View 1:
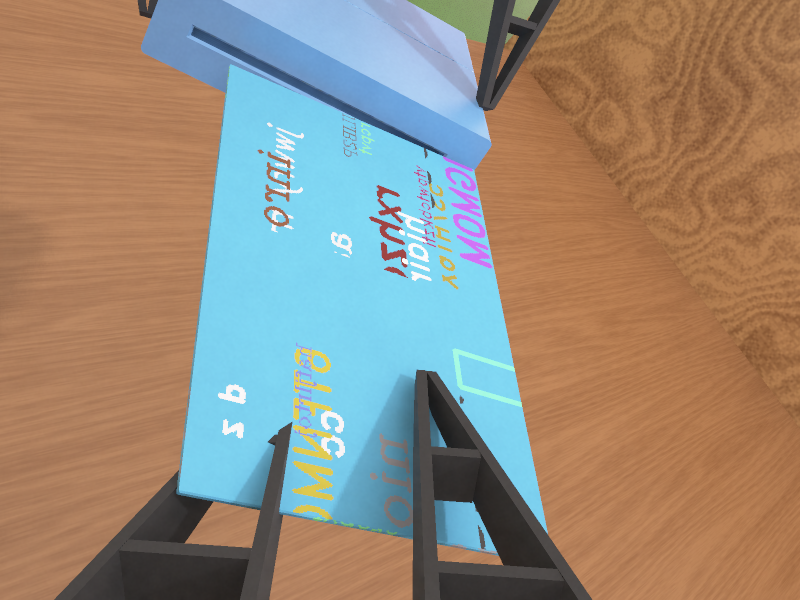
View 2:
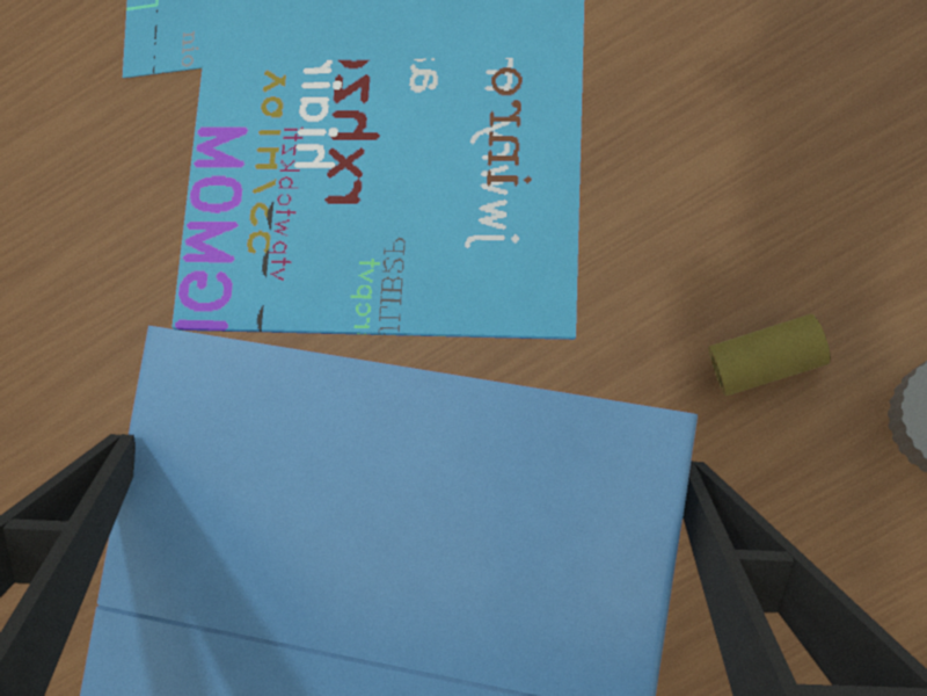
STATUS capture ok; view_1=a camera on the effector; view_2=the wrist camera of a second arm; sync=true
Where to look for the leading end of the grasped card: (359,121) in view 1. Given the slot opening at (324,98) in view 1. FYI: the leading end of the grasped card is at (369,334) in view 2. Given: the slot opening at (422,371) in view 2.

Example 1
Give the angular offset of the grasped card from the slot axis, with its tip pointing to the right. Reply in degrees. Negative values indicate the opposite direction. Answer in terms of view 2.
+5.7

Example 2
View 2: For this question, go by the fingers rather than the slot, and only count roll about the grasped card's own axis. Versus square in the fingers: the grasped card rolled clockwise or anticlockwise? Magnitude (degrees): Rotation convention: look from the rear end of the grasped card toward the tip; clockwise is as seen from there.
clockwise, 25.6 degrees

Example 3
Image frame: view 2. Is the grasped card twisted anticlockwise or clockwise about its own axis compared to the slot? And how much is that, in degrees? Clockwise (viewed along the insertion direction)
clockwise, 0.4 degrees

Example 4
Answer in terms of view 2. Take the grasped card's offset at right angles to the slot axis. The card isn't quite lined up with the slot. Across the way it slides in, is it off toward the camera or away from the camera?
away

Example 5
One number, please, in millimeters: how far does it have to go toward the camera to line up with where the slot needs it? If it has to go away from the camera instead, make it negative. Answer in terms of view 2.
+0.9 mm

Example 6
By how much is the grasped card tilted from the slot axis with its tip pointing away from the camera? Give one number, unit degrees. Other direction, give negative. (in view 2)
-9.1

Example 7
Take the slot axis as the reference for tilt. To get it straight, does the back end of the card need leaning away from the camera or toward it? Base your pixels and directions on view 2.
Toward the camera

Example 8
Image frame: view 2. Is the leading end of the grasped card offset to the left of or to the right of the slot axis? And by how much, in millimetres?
left, 7.7 mm

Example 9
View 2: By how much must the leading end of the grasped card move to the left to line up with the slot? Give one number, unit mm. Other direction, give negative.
-7.7
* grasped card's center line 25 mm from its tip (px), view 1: (365,207)
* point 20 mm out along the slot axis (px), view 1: (318,146)
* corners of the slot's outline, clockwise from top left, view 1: (196,29), (442,154), (437,160), (193,37)
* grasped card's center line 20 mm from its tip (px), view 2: (379,191)
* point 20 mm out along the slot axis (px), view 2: (447,222)
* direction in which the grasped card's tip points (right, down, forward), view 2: [-0.05, 0.98, -0.21]
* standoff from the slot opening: 3.7 mm
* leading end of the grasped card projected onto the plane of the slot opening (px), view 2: (364,362)
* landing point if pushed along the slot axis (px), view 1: (360,113)

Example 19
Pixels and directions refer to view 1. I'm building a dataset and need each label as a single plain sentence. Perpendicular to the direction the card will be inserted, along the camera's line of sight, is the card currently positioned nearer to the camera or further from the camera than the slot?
It is positioned further from the camera.
